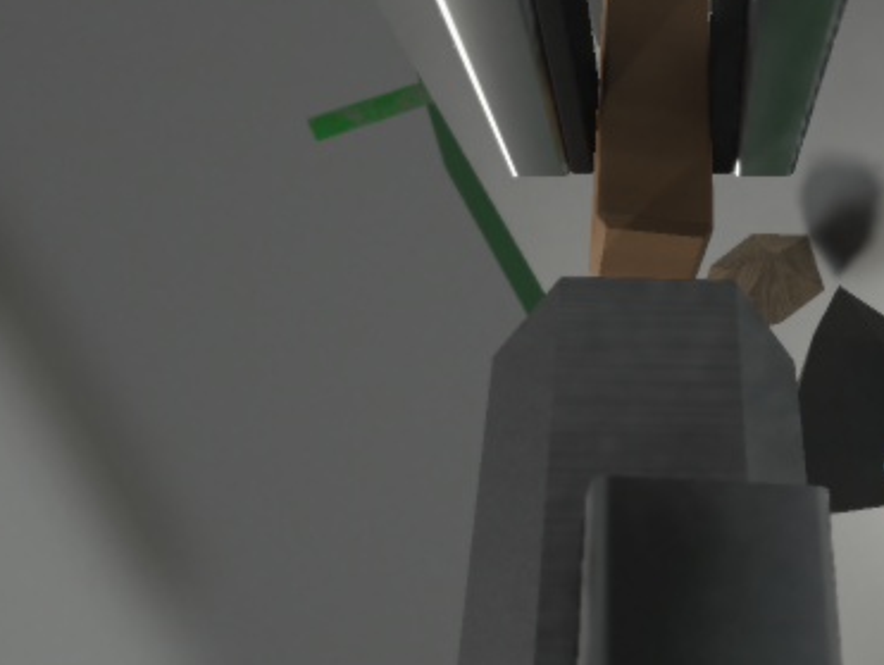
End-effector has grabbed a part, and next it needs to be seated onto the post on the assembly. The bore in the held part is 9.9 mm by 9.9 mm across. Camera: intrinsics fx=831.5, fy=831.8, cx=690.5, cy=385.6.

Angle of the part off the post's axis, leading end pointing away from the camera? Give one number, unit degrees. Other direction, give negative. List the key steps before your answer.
If it were straight, the part would be seen about 63° from end-on
It's seen about 58° from end-on
Its tail end leans 63 - 58 = 5° towards the camera, so its leading end points away from the camera
So: 5

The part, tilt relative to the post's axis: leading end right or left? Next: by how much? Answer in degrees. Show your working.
Leading end at (645, 355)
10 mm back along its center line: (645, 477)
If it were straight, that would be at (643, 482)
The difference has a component of 1.5 px right
At about 14.26 px/mm, that's 1.5 / 14.26 = 0.1 mm
Its tail end leans asin(0.1 / 10) = 1° that way, so its leading end points left
So: 1° left

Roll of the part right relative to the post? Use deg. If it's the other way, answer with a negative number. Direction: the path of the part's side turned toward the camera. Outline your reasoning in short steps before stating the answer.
Across its leading end, its midline runs from (502, 353) to (785, 358)
Matched to the post, that would run from (501, 344) to (781, 366)
So it's rolled about 7° left
So: -7

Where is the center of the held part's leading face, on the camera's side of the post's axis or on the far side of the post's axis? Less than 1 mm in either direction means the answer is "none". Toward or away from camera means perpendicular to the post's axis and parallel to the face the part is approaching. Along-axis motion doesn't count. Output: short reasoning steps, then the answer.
Leading end at (645, 355), post at (648, 259)
Gap along the axis ≈ 10.4 mm
Pushed straight on, it lands at (647, 241)
Its miss has a component of 18.2 px towards the camera
Scale that way ≈ 6.85 px/mm
Offset = 18.2 / 6.85 = 2.7 mm
So: camera's side

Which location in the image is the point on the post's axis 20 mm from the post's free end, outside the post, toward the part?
(644, 488)

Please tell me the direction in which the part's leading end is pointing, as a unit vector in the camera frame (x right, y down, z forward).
[-0.02, -0.86, 0.50]

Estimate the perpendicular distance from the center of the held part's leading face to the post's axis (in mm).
2.7
